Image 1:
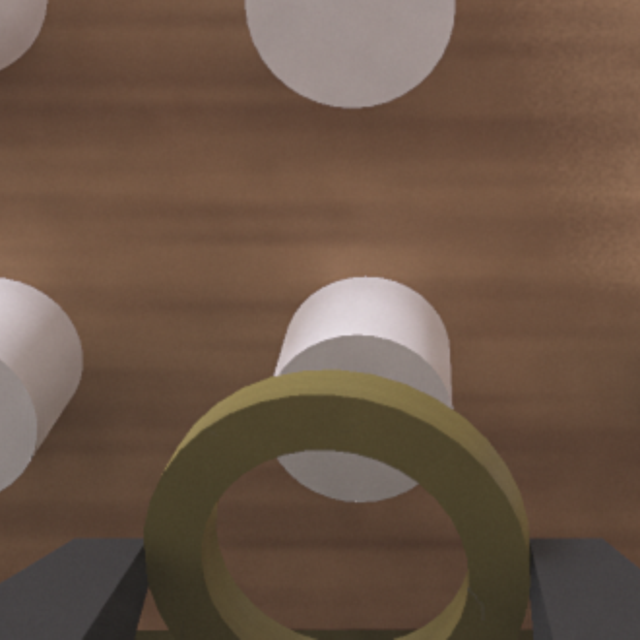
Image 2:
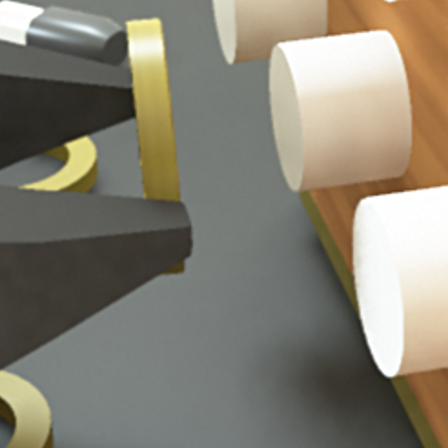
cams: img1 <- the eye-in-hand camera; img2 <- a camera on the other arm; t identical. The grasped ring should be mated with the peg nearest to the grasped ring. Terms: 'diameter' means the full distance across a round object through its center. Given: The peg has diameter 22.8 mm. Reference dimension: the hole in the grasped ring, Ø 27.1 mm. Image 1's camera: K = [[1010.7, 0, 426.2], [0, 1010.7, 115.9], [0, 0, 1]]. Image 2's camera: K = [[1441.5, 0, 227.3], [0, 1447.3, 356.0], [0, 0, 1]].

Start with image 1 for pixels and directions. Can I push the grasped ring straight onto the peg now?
No. Tilt the grasped ring's rear end 6 degrees right, pivoting on its leading end. Shift the grasped ring 2.7 mm towards the camera. Then push it straight on.
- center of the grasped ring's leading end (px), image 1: [342, 536]
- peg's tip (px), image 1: [359, 420]
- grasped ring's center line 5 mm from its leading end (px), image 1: [333, 569]
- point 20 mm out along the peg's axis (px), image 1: [346, 526]
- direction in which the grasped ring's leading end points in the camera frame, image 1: [0.10, -0.25, 0.96]
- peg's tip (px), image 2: [285, 118]
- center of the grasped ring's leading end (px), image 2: [171, 147]
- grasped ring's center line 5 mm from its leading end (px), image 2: [140, 150]
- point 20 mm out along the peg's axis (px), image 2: [160, 135]
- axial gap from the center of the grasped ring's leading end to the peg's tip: 18.2 mm
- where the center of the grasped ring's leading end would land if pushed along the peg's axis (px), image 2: [285, 131]
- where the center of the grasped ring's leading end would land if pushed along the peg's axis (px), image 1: [354, 439]

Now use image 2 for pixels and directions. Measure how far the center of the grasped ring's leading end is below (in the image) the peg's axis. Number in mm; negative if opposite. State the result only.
2.0

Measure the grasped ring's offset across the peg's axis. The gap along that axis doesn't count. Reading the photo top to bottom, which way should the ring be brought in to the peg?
Toward the top

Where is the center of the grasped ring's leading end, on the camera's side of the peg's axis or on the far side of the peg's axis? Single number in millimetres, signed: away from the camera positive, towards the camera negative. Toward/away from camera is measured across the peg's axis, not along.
1.7
